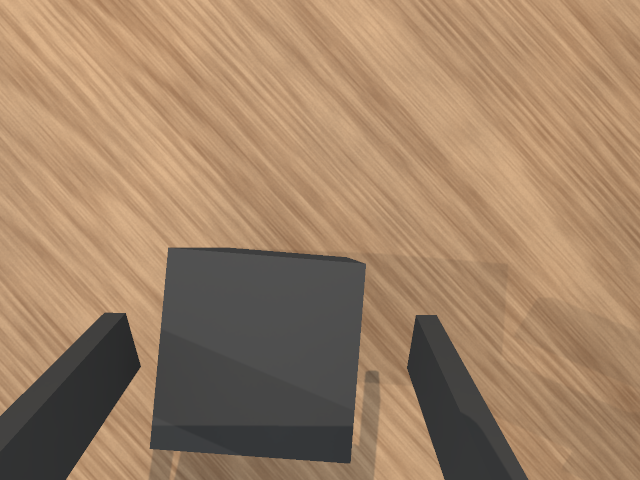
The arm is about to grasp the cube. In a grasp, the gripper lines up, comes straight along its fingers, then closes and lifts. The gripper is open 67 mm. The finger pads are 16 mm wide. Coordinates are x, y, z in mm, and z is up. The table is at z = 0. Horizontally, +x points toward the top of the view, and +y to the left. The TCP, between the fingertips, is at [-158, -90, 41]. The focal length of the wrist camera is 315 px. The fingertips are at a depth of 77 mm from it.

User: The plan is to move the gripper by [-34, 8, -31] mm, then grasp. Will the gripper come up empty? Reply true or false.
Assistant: true
